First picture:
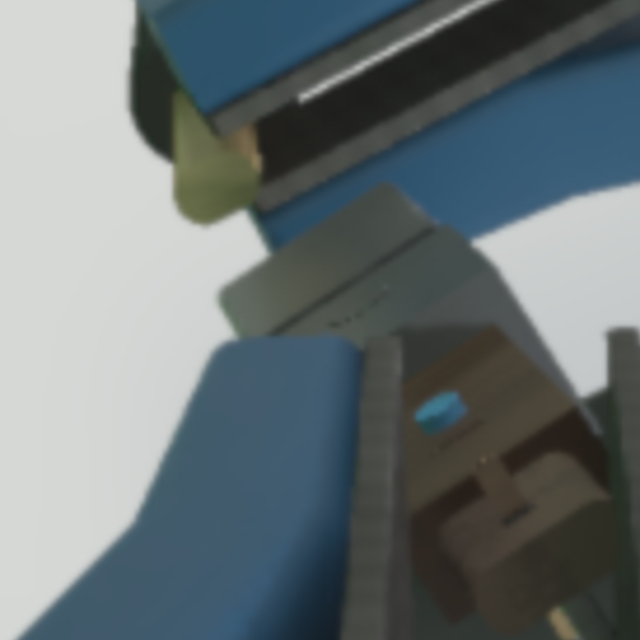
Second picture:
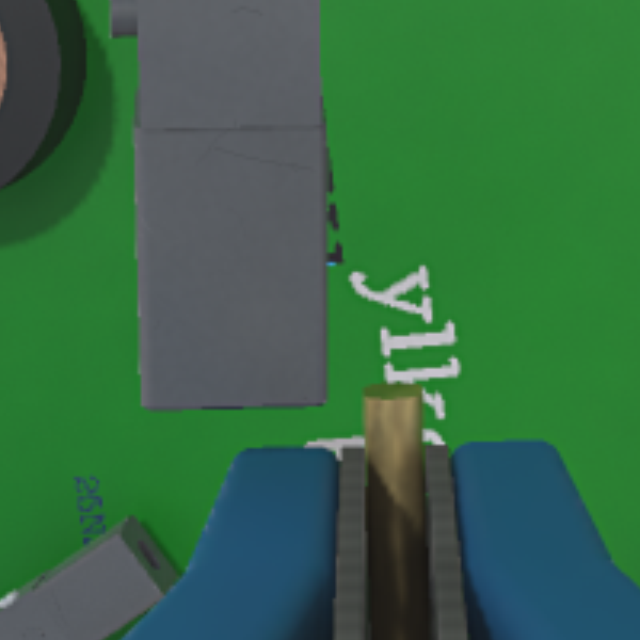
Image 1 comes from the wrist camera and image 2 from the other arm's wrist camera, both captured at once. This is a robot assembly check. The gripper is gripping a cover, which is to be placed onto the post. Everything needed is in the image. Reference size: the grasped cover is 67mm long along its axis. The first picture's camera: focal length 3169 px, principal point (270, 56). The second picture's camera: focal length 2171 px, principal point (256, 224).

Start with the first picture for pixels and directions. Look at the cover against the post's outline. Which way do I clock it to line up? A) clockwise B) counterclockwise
A
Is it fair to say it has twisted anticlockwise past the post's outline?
Yes
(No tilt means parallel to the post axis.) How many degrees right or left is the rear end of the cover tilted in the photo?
6° right.
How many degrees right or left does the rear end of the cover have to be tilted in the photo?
6° left.
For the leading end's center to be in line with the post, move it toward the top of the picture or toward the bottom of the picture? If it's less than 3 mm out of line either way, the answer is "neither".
up
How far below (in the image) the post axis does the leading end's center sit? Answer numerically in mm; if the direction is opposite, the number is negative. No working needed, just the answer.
+8.2
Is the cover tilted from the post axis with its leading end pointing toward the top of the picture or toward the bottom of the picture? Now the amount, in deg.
down, 5°
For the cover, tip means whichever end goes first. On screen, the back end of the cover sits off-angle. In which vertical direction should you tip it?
Down
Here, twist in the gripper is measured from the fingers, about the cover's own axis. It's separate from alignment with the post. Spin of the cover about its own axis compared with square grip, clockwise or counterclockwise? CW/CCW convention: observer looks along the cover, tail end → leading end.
counterclockwise
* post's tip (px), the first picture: (216, 188)
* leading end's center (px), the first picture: (350, 311)
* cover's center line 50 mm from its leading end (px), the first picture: (487, 482)
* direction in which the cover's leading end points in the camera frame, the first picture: [-0.12, -0.10, 0.99]
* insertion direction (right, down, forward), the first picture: [-0.02, -0.19, 0.98]
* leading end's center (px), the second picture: (232, 376)
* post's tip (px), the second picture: (392, 390)
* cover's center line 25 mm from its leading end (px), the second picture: (226, 29)
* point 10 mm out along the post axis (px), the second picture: (388, 255)
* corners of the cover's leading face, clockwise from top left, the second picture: (142, 347), (315, 343), (329, 408), (140, 412)
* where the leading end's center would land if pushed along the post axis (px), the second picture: (233, 407)
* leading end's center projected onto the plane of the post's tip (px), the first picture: (348, 302)
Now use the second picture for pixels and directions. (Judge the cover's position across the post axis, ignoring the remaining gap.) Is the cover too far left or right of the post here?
left
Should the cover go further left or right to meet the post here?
right
